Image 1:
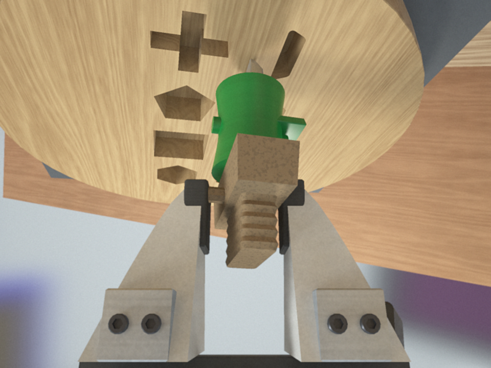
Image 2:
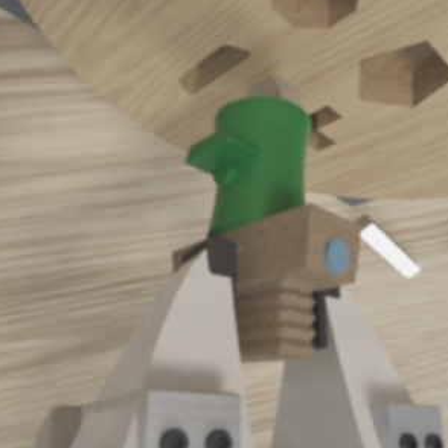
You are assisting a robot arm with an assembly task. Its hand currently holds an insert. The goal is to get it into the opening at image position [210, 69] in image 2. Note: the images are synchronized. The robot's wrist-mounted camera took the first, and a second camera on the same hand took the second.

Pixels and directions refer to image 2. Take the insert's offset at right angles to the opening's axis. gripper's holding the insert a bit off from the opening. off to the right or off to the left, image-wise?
to the right

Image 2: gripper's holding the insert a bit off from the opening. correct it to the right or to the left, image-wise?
to the left

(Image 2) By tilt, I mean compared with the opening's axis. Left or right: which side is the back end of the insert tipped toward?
Right

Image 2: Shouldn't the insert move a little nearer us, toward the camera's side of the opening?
Yes

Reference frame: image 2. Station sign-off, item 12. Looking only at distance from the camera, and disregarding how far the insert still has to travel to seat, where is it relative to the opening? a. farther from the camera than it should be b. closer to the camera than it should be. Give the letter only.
a

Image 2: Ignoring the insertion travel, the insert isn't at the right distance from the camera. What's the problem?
It's too far from the camera.
